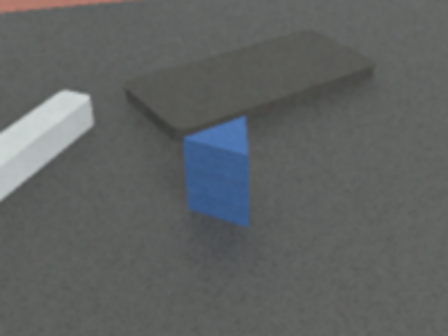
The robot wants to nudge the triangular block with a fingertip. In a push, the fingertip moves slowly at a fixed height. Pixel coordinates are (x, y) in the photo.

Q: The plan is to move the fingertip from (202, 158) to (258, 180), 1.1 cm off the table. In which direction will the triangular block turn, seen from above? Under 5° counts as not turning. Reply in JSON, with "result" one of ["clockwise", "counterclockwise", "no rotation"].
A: {"result": "clockwise"}
